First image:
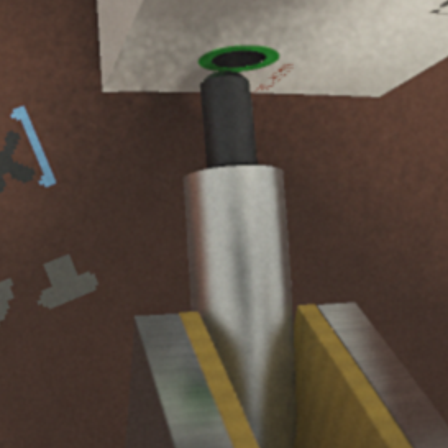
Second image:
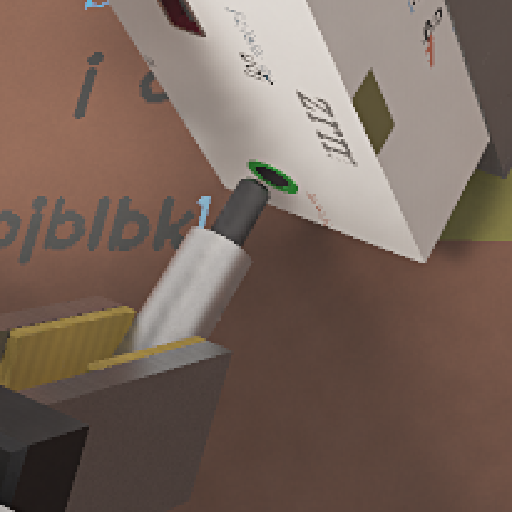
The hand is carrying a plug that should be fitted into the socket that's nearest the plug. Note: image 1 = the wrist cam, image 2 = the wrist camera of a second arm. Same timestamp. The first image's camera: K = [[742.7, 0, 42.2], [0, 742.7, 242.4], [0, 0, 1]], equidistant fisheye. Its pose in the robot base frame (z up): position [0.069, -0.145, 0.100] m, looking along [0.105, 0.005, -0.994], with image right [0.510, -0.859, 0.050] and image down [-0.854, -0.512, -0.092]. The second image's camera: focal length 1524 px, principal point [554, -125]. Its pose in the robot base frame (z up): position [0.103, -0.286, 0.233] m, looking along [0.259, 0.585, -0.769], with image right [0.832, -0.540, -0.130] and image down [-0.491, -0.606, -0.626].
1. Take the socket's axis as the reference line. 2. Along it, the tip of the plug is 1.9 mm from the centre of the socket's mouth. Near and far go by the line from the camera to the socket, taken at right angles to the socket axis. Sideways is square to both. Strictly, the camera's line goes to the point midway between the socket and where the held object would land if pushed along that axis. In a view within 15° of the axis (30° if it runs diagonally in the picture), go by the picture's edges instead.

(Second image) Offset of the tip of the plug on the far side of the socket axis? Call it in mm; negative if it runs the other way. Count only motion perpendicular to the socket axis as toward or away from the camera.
+1.2
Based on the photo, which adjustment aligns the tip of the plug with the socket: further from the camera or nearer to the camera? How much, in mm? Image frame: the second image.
nearer, 1.2 mm
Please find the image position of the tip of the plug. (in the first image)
[223, 76]
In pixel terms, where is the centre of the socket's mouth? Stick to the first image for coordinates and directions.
[238, 59]
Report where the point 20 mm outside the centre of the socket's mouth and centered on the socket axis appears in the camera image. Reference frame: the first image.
[253, 241]
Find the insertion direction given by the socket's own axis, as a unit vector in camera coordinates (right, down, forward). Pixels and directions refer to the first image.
[-0.03, -1.00, 0.09]
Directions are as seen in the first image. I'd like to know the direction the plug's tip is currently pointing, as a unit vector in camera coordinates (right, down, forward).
[-0.04, -0.99, 0.09]
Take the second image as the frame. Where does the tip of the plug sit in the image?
[257, 184]
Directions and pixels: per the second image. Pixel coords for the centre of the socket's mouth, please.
[272, 176]
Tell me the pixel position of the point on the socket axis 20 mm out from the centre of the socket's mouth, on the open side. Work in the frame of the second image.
[204, 290]
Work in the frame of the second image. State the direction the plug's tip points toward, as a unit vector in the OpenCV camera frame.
[0.40, -0.74, 0.54]
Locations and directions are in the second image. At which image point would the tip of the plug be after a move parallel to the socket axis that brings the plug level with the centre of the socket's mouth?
[263, 174]
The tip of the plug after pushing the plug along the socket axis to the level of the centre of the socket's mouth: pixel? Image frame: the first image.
[222, 59]
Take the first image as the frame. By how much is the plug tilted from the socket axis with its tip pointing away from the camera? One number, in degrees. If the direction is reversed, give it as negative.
0.0
